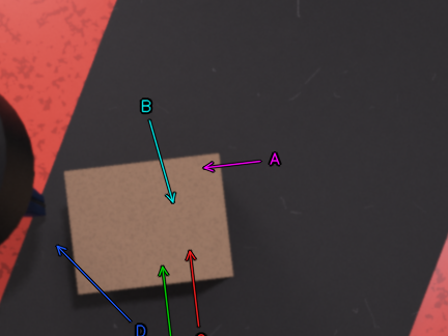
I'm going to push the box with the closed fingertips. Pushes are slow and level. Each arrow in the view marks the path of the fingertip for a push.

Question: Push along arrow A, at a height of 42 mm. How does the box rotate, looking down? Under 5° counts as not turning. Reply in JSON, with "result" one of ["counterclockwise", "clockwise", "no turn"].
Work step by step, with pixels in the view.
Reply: The push goes from (260, 161) to (204, 167).
In the view, it goes mostly left.
The center of mass is at (158, 229).
The push's line passes above the center of mass.
Pushing left, above the center of mass, turns it counterclockwise.
Answer: {"result": "counterclockwise"}
